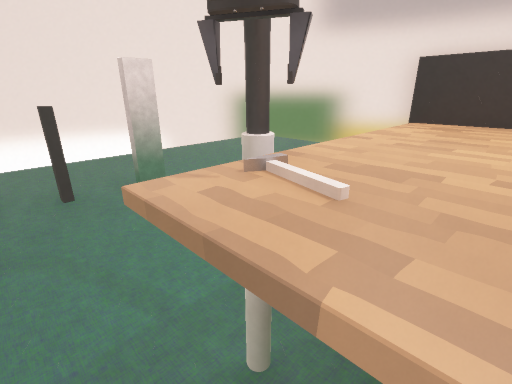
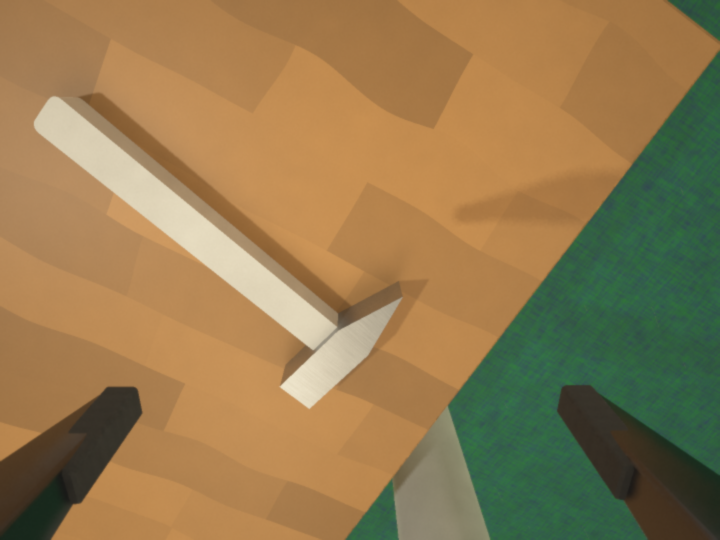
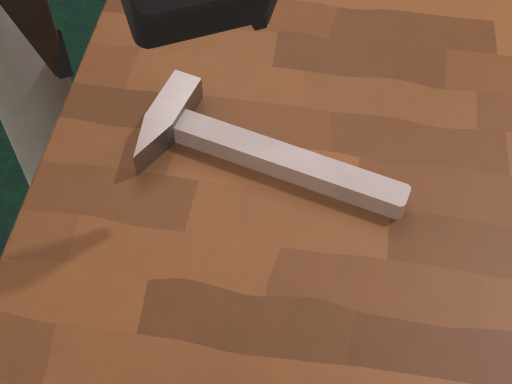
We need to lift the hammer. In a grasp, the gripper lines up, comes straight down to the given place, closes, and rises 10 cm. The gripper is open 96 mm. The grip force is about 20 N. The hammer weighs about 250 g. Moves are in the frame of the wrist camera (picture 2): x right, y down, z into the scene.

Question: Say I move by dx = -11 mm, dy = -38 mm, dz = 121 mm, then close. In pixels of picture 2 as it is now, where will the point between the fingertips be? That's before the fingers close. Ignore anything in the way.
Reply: (335, 253)

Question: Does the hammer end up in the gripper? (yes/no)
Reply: no

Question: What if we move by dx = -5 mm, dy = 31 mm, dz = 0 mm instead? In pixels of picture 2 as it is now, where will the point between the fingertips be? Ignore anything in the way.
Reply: (329, 532)
